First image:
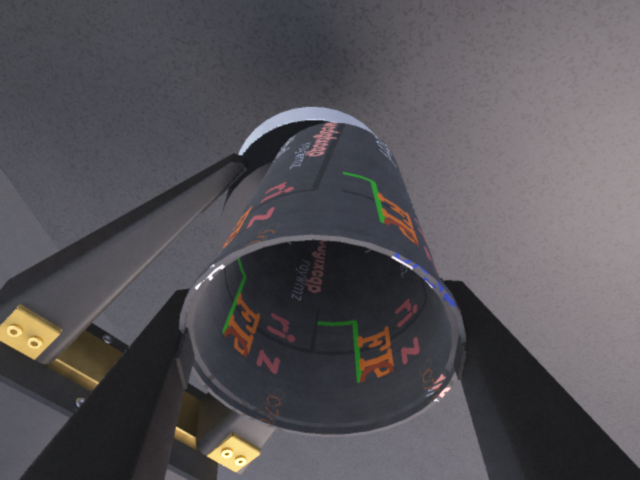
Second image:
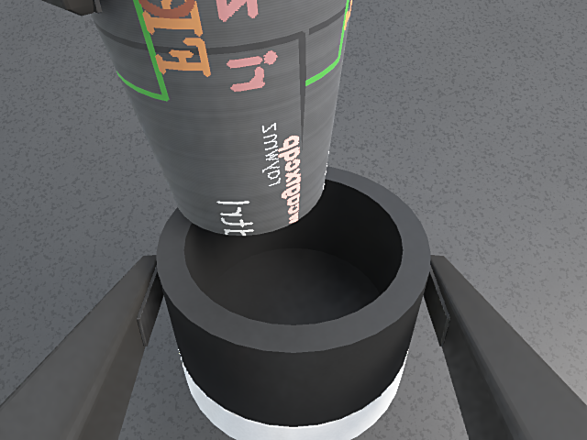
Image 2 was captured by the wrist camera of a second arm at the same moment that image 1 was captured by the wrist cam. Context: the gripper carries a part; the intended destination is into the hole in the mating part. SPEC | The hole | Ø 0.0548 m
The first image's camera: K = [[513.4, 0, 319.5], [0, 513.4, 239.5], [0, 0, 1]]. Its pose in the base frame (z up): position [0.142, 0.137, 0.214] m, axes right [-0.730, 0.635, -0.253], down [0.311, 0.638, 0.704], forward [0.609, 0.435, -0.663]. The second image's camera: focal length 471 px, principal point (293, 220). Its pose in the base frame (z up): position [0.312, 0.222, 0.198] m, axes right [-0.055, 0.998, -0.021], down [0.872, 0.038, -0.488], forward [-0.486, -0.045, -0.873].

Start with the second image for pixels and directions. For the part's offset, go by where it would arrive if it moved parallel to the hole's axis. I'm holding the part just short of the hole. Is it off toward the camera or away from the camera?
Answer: It's off away from the camera.
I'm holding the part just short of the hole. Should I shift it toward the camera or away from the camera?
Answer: I should shift it toward the camera.
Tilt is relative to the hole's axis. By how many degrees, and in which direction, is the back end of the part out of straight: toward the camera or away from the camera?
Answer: 5°, toward the camera
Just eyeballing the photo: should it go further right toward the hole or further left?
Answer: It should go further right.
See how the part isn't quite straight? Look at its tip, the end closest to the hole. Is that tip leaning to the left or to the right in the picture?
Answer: Right
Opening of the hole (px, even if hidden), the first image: (313, 240)
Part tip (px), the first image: (335, 183)
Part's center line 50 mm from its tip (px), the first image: (326, 278)
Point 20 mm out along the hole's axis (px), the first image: (314, 273)
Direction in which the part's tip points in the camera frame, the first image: [0.07, -0.57, 0.82]
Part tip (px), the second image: (249, 180)
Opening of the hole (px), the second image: (293, 237)
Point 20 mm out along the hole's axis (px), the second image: (293, 172)
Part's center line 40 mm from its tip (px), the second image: (231, 45)
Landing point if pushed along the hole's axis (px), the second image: (249, 186)
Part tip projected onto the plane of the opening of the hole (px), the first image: (334, 180)
